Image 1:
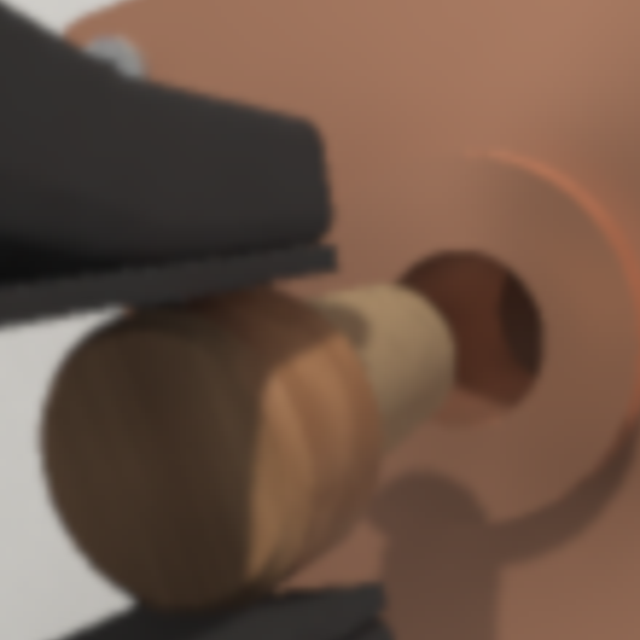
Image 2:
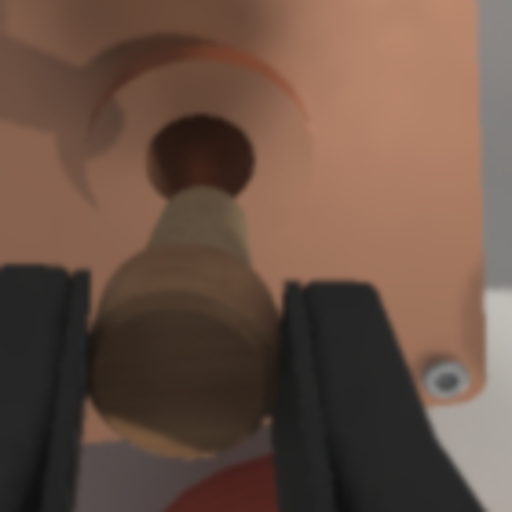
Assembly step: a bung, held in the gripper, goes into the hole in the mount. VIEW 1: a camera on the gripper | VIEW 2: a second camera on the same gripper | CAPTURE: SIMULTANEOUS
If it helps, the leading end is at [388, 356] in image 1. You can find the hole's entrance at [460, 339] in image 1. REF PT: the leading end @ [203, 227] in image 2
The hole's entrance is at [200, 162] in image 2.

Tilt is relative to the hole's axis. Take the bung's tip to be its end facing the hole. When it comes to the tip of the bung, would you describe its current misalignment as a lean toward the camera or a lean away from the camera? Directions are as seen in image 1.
Toward

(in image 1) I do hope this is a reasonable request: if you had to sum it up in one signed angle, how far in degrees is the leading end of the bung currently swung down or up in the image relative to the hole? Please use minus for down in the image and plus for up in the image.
+6.3°
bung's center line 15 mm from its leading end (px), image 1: [268, 416]
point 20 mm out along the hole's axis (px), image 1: [338, 369]
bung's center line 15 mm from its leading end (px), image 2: [190, 309]
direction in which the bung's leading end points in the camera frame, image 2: [0.10, -0.30, 0.95]
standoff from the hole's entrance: 13 mm
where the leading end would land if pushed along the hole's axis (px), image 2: [200, 162]
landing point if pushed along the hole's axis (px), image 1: [460, 338]

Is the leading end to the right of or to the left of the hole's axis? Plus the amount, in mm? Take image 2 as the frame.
0 mm
